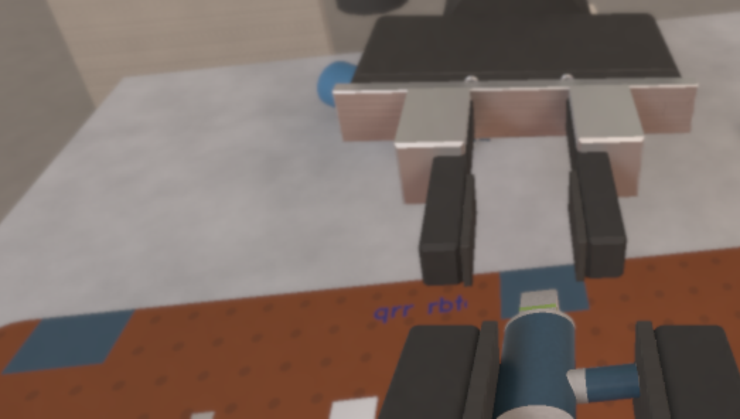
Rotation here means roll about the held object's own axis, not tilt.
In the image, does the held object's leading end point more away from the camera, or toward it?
away
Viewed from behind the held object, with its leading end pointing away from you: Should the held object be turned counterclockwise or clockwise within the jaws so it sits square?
clockwise
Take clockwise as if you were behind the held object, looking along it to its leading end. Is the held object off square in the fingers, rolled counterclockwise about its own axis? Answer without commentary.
yes
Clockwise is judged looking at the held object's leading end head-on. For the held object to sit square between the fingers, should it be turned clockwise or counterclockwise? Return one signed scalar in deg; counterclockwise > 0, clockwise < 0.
7
